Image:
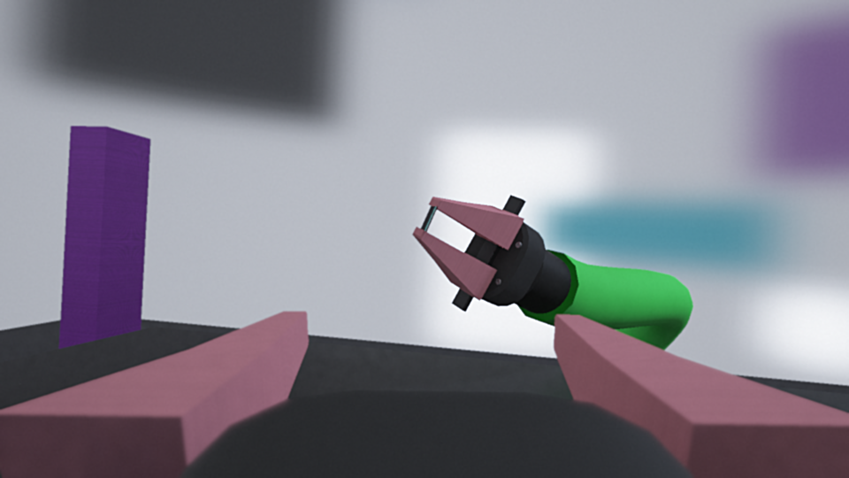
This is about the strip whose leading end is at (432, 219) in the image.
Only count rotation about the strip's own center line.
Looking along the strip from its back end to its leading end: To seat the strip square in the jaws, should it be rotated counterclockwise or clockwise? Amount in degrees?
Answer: 4° counterclockwise
